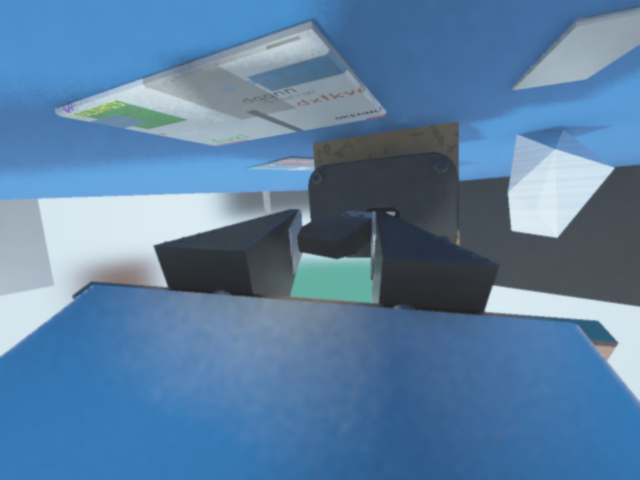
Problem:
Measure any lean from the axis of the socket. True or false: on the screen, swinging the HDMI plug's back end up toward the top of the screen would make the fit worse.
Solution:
False
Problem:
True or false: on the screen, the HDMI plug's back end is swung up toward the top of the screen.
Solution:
False
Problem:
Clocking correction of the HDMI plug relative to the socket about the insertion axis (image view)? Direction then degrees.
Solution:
CCW 4 deg
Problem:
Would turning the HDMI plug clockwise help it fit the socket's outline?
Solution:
No.
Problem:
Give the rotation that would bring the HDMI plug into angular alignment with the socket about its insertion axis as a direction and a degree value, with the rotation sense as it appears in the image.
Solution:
anticlockwise 4 deg
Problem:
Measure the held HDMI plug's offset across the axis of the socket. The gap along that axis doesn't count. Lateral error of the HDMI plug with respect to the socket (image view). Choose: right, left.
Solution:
Left
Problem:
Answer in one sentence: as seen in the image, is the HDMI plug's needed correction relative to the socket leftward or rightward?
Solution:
Its needed correction is rightward.
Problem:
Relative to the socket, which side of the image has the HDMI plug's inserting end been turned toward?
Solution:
Right
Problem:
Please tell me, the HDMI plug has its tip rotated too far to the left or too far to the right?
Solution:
Too far to the right.
